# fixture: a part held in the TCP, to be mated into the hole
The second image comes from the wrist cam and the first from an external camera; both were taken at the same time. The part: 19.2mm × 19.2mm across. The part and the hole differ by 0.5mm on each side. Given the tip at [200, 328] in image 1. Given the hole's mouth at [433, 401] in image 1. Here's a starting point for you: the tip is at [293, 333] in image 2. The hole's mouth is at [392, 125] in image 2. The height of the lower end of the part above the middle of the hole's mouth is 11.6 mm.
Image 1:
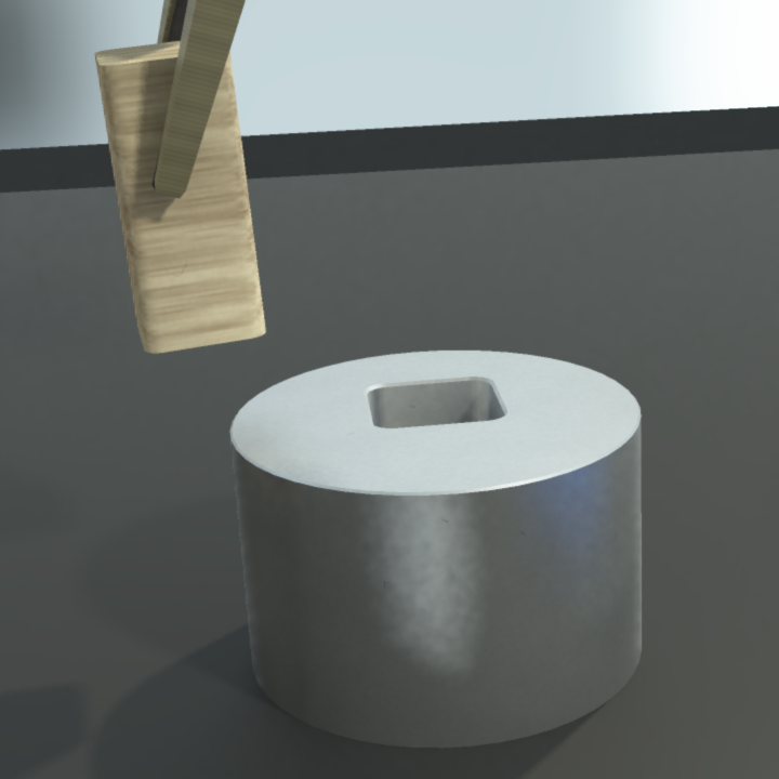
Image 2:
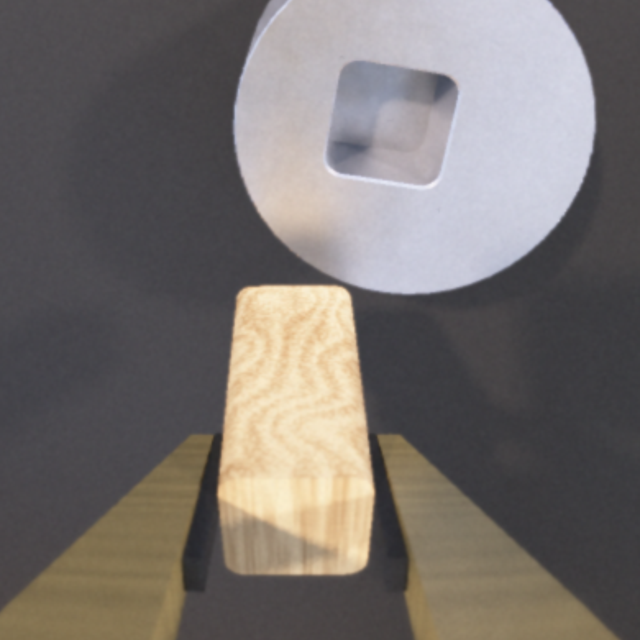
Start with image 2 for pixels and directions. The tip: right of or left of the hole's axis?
left
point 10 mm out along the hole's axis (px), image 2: [399, 144]

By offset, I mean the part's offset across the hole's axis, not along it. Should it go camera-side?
Yes.
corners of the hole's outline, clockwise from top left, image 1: [365, 385], [488, 376], [507, 418], [374, 428]
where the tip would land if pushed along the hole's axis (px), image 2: [294, 300]
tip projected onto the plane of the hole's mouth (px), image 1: [207, 396]
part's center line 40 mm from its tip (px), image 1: [164, 78]
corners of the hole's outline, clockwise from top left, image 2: [342, 57], [462, 79], [437, 189], [322, 172]
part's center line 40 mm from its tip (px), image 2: [295, 506]

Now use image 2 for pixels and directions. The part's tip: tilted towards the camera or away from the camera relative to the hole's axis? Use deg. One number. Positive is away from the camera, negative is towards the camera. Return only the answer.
-2

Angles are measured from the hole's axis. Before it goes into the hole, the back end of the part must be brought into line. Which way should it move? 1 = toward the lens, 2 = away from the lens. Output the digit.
1

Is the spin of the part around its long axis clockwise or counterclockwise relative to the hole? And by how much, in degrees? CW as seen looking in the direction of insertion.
counterclockwise, 8°
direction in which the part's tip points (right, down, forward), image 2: [-0.01, -0.57, 0.82]
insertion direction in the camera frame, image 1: [0.06, 0.94, 0.33]
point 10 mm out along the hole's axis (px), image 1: [431, 340]

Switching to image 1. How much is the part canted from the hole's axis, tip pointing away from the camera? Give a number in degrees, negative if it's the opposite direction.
1
